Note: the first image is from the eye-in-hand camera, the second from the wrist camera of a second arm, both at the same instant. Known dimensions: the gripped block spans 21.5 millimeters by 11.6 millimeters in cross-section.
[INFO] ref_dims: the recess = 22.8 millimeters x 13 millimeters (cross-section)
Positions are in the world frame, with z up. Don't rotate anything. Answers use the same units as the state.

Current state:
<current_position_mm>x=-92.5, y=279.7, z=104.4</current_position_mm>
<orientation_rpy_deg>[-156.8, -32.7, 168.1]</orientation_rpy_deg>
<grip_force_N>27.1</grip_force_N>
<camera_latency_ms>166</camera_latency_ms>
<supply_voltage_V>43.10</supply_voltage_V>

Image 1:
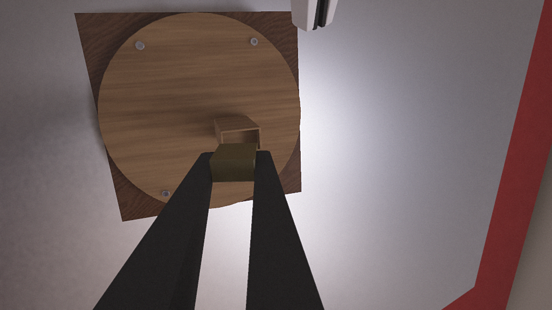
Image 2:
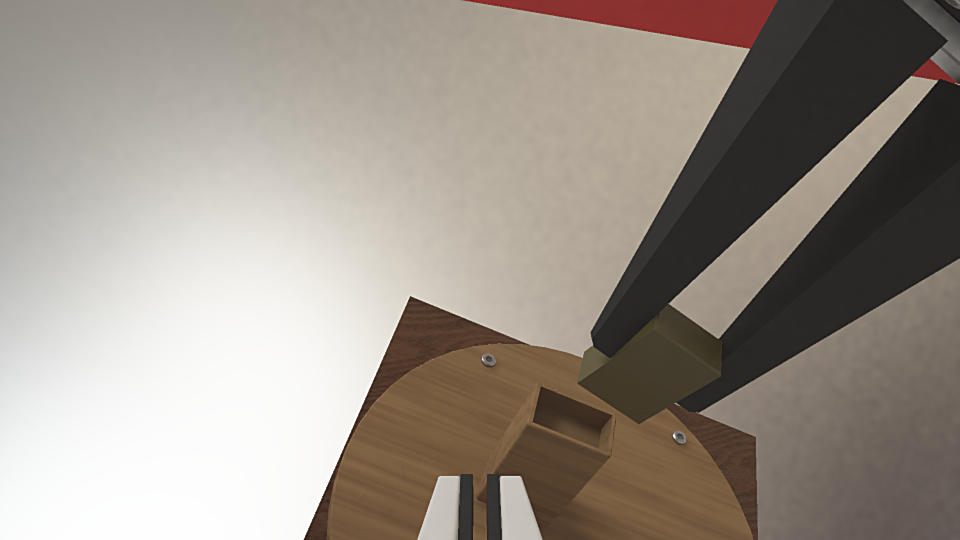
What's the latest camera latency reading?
166 ms
